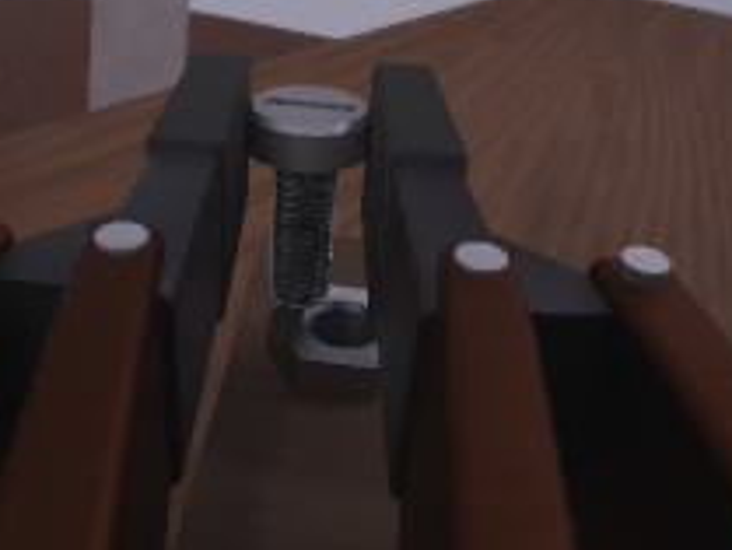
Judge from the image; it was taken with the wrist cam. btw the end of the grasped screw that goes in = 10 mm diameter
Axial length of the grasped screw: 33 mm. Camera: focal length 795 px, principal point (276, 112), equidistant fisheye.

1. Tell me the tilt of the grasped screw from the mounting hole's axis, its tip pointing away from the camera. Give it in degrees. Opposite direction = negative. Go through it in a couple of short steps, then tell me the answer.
If it were straight, the grasped screw would be seen about 55° from end-on
It's seen about 56° from end-on
Its rear end leans 56 - 55 = 1° away from the camera, so its tip points towards the camera
=> -1
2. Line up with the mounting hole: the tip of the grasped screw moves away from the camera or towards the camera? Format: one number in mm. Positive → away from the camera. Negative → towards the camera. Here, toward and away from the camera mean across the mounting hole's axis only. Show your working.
Tip at (298, 292), mounting hole at (343, 323)
Gap along the axis ≈ 1.7 mm
Pushed straight in, it lands at (297, 301)
Its miss has a component of 15.5 px away from the camera
Scale that way ≈ 3.6 px/mm
Offset = 15.5 / 3.6 = 4.3 mm
=> -4.3
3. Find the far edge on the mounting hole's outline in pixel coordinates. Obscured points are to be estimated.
(345, 303)
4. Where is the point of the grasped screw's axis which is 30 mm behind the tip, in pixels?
(308, 121)
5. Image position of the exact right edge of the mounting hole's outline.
(377, 327)
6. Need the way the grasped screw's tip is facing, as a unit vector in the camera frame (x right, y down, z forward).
[-0.04, 0.93, 0.35]
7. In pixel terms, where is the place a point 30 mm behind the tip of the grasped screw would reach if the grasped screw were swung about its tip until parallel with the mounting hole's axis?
(318, 123)
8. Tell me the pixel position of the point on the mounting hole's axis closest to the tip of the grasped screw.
(344, 314)
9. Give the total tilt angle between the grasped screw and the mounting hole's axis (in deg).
3°
